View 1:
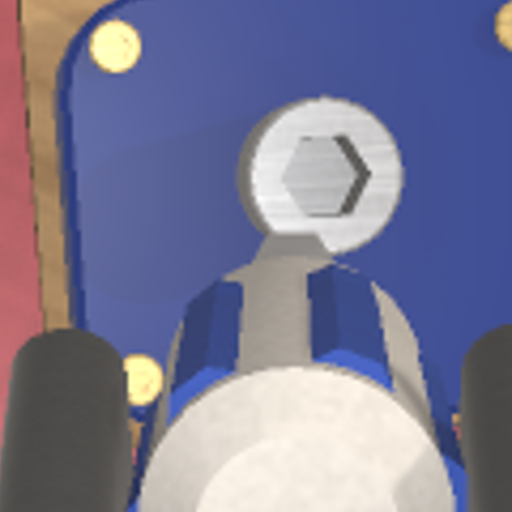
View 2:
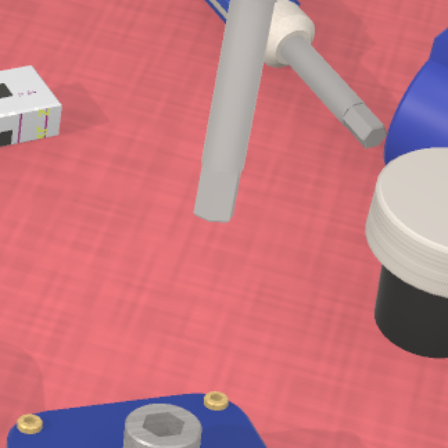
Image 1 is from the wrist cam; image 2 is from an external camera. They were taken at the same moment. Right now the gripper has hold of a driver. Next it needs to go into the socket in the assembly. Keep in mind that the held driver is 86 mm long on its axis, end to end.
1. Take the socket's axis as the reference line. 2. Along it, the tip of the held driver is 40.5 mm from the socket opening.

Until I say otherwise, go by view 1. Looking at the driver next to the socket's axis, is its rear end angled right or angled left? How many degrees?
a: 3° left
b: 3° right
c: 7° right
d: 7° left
d

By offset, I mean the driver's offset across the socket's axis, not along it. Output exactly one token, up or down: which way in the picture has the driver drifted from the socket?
down

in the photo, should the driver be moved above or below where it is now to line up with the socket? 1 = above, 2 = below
1

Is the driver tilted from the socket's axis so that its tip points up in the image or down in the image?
Up

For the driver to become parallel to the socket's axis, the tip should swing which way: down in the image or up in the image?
Down
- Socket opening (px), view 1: (326, 176)
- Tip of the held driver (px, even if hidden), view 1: (293, 274)
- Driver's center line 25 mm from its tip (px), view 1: (293, 330)
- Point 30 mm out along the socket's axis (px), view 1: (374, 175)
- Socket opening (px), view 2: (163, 424)
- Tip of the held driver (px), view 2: (212, 216)
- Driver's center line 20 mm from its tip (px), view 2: (232, 112)
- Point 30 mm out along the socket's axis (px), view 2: (176, 290)
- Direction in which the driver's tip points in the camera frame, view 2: [-0.14, 0.91, 0.40]
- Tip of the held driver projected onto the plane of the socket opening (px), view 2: (193, 397)
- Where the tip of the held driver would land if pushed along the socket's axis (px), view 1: (239, 261)

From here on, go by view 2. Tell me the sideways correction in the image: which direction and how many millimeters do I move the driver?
Left, 5.2 mm

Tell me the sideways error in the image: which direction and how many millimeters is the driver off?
Right, 5.2 mm
